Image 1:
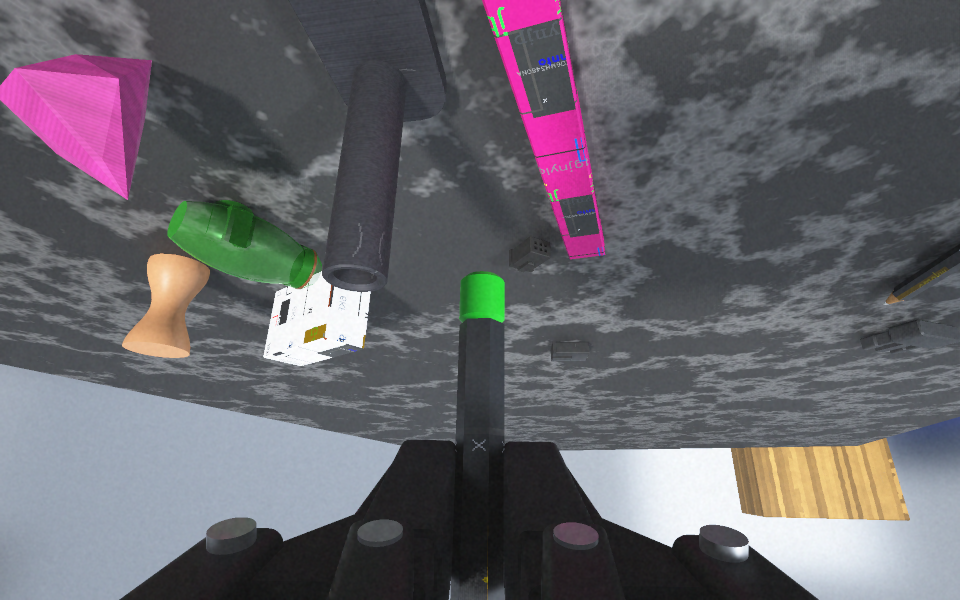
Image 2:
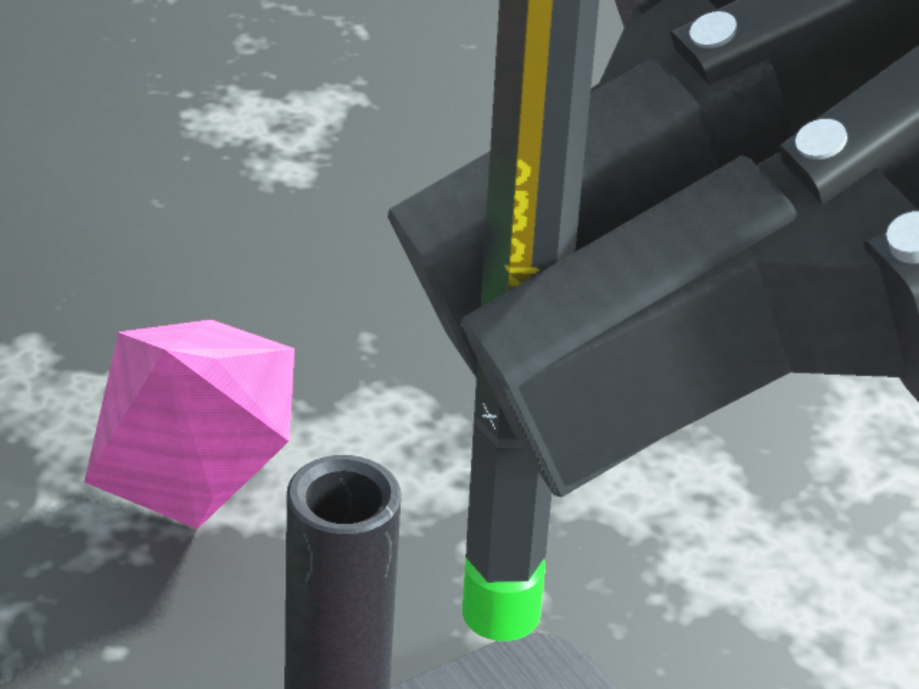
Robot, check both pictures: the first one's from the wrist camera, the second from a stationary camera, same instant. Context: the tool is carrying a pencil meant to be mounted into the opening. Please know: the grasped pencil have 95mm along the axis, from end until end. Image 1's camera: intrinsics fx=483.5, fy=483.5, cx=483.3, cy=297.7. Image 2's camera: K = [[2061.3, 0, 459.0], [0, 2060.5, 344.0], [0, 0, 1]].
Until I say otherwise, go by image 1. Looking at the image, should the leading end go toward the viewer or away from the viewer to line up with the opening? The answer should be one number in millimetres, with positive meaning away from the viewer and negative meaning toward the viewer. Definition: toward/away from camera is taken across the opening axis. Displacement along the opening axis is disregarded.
11.6

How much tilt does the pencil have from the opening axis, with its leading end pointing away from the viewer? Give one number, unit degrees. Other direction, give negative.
-1

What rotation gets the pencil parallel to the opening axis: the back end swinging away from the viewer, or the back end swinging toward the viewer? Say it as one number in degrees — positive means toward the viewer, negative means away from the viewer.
1
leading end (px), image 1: [482, 278]
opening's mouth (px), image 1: [354, 280]
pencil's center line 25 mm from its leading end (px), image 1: [480, 408]
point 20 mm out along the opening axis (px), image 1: [343, 373]
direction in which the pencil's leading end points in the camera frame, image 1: [0.01, -0.93, 0.36]
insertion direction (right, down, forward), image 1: [0.01, -0.92, 0.38]
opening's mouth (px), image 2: [344, 491]
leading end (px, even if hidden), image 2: [500, 617]
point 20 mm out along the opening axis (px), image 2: [348, 360]
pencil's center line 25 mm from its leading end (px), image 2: [514, 448]
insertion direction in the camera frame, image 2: [-0.06, 0.77, 0.63]
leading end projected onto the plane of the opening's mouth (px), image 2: [499, 634]
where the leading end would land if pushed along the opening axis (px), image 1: [482, 266]

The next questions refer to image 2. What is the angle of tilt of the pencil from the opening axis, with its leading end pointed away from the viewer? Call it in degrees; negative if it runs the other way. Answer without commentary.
1

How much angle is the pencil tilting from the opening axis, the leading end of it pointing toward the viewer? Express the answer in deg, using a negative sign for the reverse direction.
-1
